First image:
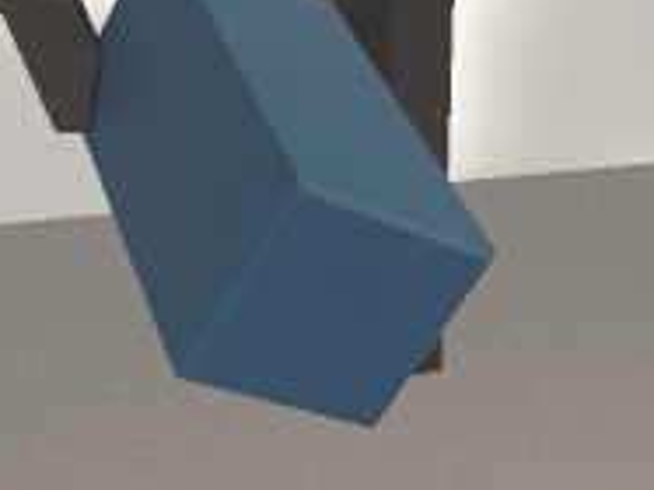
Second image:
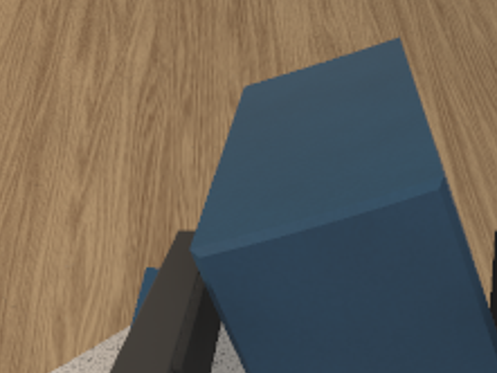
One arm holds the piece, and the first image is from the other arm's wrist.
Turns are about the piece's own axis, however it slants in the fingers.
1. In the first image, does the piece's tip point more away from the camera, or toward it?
Toward
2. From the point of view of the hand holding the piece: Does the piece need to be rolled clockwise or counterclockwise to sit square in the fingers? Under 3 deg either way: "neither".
Clockwise
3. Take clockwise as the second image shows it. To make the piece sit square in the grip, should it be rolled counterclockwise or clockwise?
Clockwise
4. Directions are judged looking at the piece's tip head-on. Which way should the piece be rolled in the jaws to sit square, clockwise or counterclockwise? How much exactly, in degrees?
Counterclockwise, 18 deg
